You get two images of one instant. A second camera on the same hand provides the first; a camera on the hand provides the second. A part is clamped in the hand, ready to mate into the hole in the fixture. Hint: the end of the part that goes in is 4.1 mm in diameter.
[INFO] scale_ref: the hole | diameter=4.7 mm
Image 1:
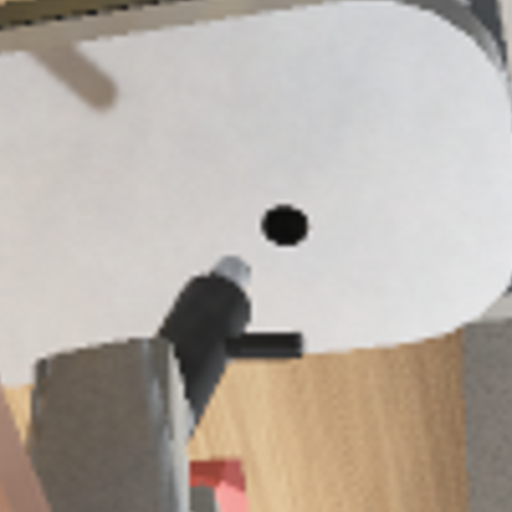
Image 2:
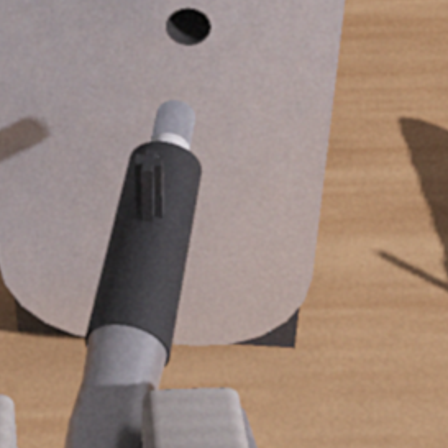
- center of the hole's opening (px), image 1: (284, 226)
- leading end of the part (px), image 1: (232, 273)
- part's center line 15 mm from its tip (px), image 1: (195, 343)
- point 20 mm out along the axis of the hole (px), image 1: (270, 333)
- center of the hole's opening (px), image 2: (188, 26)
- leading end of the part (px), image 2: (176, 113)
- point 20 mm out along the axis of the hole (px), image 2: (184, 144)
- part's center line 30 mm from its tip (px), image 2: (122, 367)
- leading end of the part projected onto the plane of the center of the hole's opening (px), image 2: (178, 59)
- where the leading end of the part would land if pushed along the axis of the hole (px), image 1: (241, 223)
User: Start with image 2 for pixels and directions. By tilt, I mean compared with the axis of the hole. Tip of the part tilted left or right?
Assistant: Right
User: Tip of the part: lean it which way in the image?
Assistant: Left
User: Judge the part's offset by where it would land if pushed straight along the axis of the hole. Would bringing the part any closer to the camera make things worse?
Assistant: No
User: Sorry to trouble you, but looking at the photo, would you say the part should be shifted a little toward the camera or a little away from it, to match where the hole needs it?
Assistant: toward
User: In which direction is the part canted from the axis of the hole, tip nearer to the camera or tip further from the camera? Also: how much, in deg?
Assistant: nearer, 7 degrees
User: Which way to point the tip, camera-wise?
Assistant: Away from the camera.
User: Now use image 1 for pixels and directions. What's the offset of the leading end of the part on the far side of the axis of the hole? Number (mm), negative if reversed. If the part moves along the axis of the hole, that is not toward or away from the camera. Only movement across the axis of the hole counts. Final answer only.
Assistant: 0.5
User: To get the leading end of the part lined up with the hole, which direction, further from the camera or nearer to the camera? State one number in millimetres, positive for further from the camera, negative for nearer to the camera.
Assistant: -0.5
